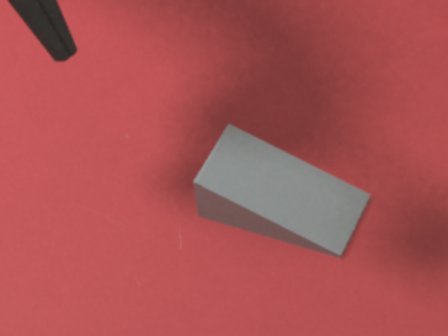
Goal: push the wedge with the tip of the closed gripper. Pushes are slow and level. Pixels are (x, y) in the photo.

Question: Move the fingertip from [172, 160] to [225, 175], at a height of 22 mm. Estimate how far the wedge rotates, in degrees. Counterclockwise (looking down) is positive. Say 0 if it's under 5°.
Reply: 0
